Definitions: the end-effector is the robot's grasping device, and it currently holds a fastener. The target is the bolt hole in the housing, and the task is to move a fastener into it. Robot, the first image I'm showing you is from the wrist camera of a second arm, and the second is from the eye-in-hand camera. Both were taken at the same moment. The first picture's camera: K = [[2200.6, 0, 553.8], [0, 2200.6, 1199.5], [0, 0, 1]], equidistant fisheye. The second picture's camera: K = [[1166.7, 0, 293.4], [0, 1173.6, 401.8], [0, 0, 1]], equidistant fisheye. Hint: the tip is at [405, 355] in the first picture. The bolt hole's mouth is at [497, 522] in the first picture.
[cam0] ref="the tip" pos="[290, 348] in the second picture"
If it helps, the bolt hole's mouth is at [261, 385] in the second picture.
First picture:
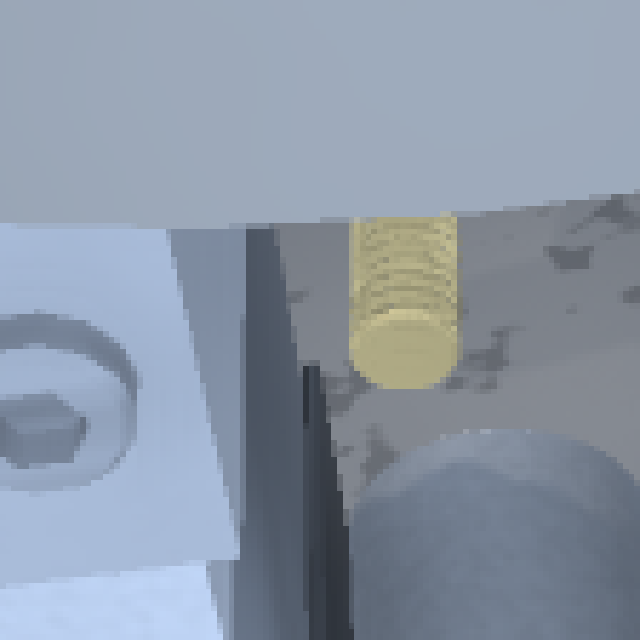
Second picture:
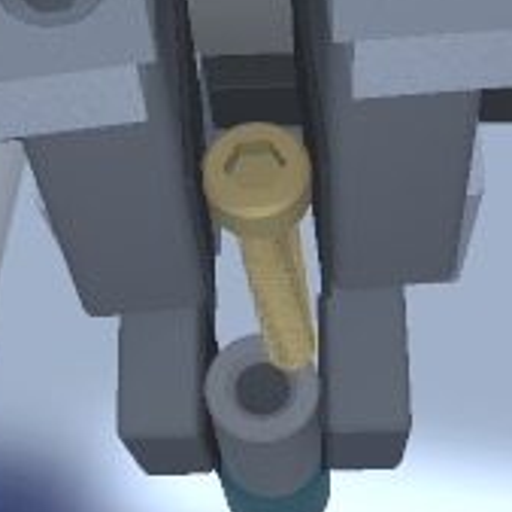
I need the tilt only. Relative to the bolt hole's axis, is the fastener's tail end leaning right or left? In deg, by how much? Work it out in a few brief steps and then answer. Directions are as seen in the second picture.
Tip at [290, 348]
30 mm back along its center line: [268, 234]
If it were straight, that would be at [281, 228]
The difference has a component of 13.5 px left
At about 10.66 px/mm, that's 13.5 / 10.66 = 1.3 mm
Its tail end leans asin(1.3 / 30) = 2° that way, so its tip points right
Answer: left, 2 degrees
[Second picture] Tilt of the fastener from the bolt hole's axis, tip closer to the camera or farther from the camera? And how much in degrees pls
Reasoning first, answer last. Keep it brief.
If it were straight, the fastener would be seen about 22° from end-on
It's seen about 21° from end-on
Its tail end leans 22 - 21 = 1° closer to the camera, so its tip points farther from the camera
Answer: farther, 1 degree
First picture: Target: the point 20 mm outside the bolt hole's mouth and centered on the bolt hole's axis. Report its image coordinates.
[473, 251]
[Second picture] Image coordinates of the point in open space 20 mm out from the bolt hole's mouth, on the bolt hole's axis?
[252, 324]
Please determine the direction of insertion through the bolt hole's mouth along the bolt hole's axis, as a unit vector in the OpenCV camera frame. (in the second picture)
[0.03, 0.33, 0.94]
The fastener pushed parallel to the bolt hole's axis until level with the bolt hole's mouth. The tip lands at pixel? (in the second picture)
[293, 383]
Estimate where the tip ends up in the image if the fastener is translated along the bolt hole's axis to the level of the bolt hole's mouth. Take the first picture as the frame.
[415, 528]
